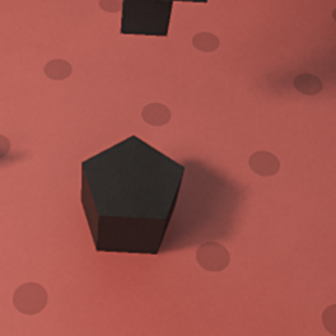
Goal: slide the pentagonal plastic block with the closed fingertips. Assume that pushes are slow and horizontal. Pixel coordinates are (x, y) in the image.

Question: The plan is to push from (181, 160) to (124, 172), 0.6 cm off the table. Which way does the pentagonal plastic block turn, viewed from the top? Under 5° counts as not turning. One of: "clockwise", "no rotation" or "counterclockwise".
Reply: counterclockwise
